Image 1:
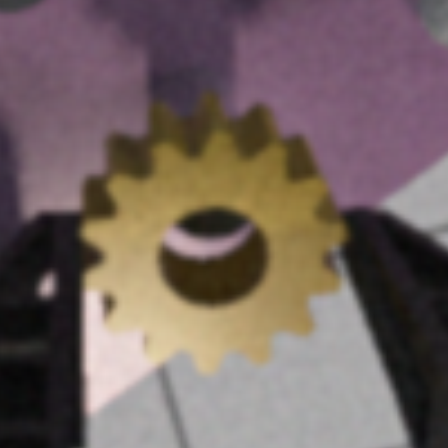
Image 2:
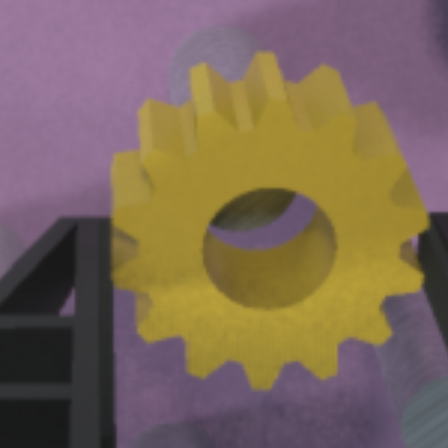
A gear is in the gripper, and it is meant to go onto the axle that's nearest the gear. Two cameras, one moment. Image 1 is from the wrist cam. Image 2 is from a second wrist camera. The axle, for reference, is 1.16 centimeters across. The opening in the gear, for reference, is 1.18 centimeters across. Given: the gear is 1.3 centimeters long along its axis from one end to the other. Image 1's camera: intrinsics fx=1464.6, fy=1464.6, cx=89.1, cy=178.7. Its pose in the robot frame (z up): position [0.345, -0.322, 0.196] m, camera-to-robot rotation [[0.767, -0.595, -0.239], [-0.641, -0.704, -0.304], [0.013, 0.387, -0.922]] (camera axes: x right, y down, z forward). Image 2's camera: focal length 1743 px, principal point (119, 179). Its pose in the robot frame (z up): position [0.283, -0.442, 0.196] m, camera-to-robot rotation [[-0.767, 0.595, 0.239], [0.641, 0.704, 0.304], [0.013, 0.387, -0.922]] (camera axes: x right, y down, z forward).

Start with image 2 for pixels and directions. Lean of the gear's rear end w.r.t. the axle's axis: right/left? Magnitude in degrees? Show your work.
Leading end at (257, 193)
10 mm back along its center line: (266, 237)
If it were straight, that would be at (266, 237)
The difference has a component of 0.0 px left
At about 11.27 px/mm, that's 0.0 / 11.27 = 0.0 mm
Its rear end leans asin(0.0 / 10) = 0° that way
=> 0 deg

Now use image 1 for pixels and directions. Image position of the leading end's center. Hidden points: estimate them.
(203, 209)

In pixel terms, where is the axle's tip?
(212, 195)

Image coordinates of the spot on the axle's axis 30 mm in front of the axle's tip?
(240, 319)

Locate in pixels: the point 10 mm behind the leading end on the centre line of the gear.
(211, 247)

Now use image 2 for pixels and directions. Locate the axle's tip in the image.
(240, 176)

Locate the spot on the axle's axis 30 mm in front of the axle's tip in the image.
(268, 320)

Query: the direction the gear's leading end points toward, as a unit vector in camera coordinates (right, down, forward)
[-0.01, -0.39, 0.92]

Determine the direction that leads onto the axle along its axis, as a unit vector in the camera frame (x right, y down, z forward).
[-0.01, -0.39, 0.92]

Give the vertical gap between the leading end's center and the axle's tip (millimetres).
4.0 mm

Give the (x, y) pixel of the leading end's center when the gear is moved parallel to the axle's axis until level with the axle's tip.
(253, 177)

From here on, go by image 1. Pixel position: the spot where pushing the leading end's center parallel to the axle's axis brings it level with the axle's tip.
(200, 195)

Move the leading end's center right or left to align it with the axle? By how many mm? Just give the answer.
Right, 1.3 mm

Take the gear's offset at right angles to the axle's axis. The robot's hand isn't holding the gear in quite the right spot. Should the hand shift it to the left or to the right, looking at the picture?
It should shift it to the right.
